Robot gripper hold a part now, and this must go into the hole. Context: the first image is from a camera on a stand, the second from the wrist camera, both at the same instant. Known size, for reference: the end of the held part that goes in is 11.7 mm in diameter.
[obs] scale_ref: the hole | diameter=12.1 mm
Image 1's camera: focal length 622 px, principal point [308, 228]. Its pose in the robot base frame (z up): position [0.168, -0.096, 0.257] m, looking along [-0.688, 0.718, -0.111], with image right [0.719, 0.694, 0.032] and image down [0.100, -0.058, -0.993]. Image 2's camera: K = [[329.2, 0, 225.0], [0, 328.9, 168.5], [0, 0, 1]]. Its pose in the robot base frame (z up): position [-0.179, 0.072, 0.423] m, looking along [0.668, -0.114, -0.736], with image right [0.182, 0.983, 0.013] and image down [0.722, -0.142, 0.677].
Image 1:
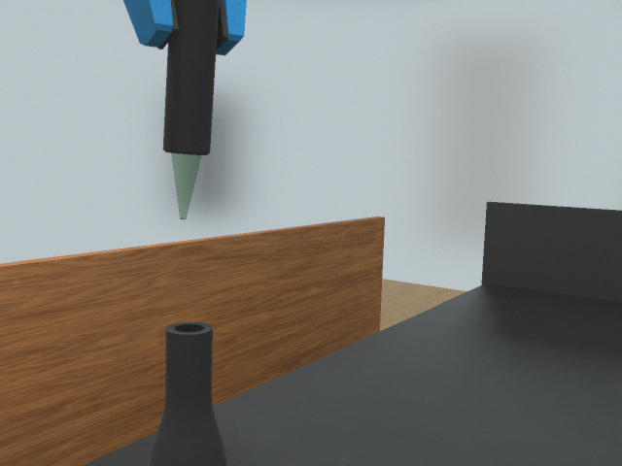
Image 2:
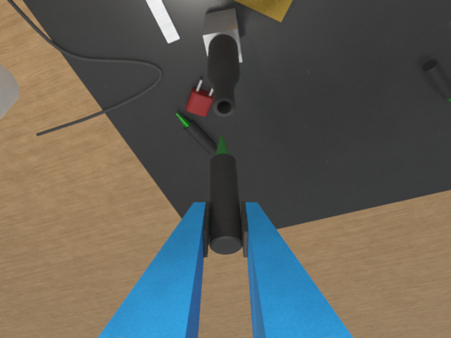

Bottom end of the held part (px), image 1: [183, 218]
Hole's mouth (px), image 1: [189, 328]
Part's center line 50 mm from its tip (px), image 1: [189, 90]
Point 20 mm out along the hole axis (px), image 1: [189, 279]
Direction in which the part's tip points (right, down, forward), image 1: [-0.08, 0.99, 0.15]
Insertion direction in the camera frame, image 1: [-0.03, 0.99, 0.11]
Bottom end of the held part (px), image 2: [221, 137]
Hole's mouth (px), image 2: [224, 107]
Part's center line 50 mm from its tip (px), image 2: [224, 189]
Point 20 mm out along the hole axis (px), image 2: [224, 121]
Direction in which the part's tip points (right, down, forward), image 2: [-0.03, -0.72, 0.69]
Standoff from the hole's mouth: 4.4 cm
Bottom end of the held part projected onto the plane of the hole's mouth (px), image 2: [221, 104]
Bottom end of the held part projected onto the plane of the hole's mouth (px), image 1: [182, 327]
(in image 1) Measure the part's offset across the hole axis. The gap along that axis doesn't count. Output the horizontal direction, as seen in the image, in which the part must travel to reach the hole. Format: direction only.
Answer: right
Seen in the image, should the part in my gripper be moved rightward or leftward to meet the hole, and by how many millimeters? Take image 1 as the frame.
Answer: Rightward, 3 mm
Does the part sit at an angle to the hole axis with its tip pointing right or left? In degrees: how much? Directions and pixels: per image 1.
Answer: Left, 2 degrees
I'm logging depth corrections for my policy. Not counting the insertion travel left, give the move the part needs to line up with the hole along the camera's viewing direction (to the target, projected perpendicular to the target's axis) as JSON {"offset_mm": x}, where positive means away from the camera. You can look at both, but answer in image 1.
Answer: {"offset_mm": -1}
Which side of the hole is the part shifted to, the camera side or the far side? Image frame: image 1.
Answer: The far side, 1 mm.
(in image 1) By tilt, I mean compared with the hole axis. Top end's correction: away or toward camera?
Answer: away
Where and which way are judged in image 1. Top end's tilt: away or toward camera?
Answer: toward
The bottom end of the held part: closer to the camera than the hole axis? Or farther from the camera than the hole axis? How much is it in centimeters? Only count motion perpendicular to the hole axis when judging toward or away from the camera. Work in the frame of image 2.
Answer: Closer, 0.3 cm
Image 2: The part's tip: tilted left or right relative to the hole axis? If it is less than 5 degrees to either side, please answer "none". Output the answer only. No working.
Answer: none
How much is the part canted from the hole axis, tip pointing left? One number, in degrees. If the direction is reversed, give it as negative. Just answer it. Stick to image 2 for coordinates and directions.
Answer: 1
